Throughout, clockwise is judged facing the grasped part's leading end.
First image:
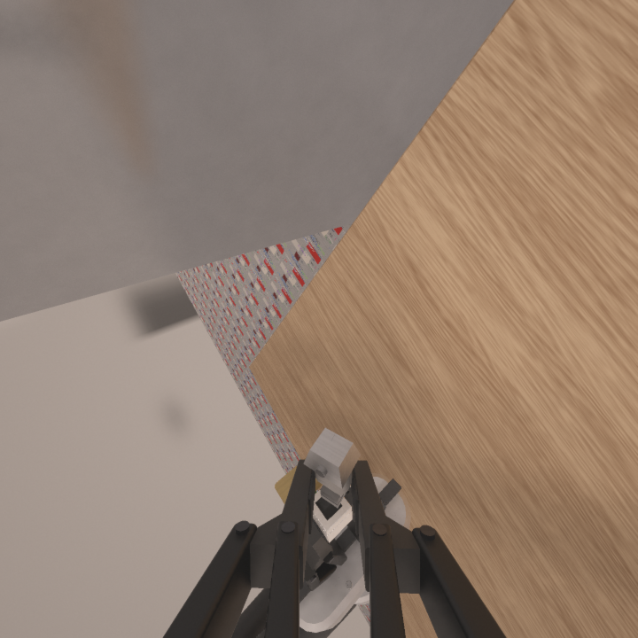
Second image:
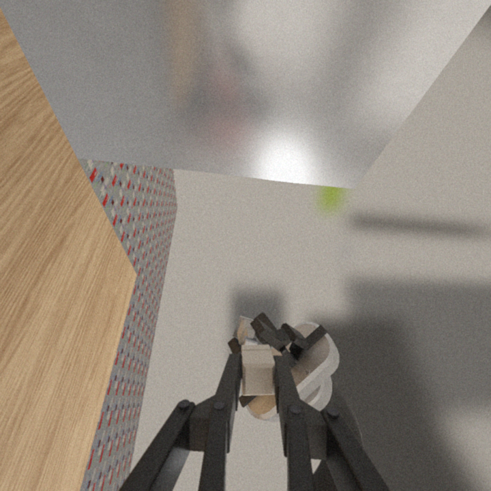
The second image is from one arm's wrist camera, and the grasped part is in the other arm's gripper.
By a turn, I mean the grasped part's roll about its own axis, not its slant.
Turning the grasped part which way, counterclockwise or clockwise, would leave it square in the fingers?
Clockwise
